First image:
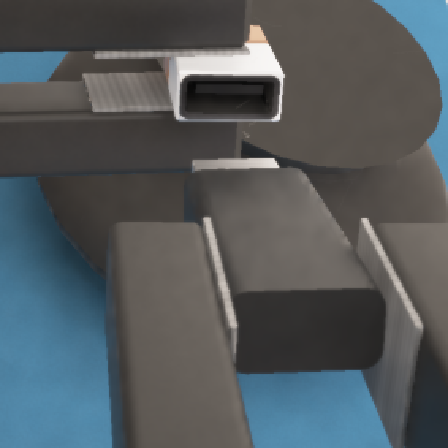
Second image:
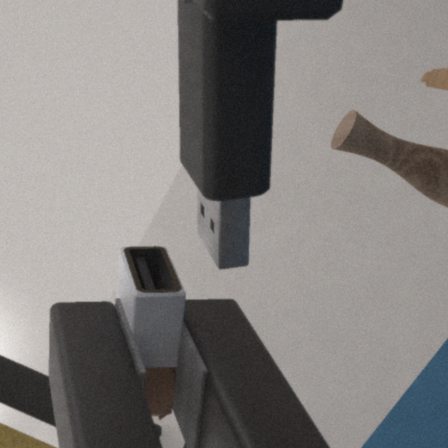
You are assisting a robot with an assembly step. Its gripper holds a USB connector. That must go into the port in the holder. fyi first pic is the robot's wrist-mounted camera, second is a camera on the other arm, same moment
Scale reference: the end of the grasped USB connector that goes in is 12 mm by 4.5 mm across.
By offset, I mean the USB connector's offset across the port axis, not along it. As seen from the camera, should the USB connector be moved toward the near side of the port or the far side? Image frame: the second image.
near
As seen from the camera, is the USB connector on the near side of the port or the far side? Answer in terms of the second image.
far
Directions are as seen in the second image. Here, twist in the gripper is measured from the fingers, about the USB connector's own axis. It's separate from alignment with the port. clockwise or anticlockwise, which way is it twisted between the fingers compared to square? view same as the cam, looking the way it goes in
anticlockwise
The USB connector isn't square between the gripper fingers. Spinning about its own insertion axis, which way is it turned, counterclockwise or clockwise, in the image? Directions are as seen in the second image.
counterclockwise
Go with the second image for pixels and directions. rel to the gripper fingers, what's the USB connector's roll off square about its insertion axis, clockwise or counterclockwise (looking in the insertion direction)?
counterclockwise
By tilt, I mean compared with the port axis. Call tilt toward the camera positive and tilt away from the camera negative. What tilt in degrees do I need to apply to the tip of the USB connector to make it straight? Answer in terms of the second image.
+2°
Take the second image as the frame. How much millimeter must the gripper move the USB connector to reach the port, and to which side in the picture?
10.1 mm to the left
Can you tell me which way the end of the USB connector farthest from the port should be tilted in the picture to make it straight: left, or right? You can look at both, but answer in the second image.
Right
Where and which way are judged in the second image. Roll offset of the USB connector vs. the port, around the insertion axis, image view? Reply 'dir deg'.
ccw 2
